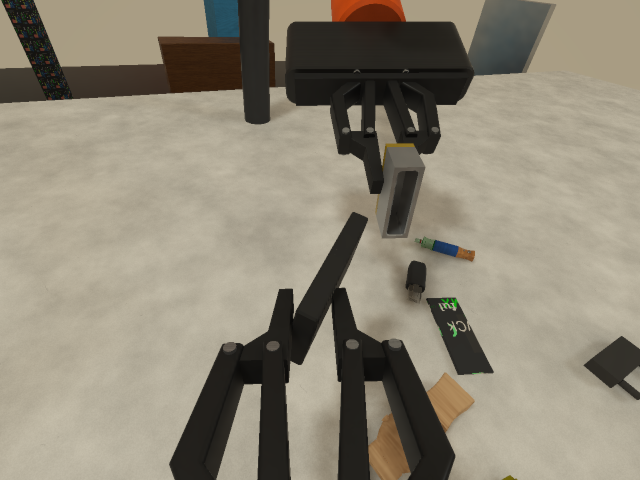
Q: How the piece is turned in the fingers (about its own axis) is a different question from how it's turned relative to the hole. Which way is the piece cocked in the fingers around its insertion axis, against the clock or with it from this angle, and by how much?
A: With the clock, 11.9°
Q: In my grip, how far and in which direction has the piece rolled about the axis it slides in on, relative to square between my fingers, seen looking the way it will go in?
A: 11.9° clockwise
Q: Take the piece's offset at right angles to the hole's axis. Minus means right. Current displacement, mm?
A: 31.8 mm
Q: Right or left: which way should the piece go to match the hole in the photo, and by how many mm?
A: Right, 31.8 mm
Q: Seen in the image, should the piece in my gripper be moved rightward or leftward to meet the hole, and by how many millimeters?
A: Rightward, 31.8 mm
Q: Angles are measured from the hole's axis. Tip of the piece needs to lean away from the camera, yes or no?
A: No
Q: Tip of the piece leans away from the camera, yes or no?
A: Yes
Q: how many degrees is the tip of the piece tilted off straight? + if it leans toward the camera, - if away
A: -9.0°
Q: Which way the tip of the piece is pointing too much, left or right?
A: It points too much to the right.
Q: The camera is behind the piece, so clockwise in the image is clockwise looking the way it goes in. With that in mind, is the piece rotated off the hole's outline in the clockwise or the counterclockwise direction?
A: It's rotated off in the clockwise direction.
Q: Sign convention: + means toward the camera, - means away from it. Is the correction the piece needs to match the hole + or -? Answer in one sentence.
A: The correction is +.
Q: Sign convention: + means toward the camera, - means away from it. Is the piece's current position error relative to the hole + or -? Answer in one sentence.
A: The error is -.
